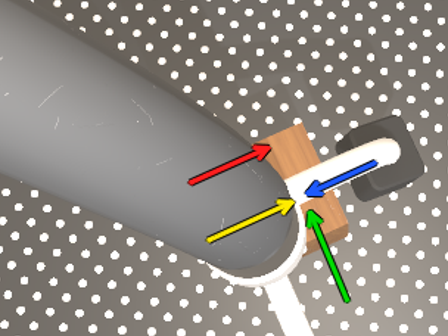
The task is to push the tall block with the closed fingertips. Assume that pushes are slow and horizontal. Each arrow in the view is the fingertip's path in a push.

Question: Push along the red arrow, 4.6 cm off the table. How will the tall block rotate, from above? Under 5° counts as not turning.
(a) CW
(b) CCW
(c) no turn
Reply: a

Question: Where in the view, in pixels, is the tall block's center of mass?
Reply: [301, 193]
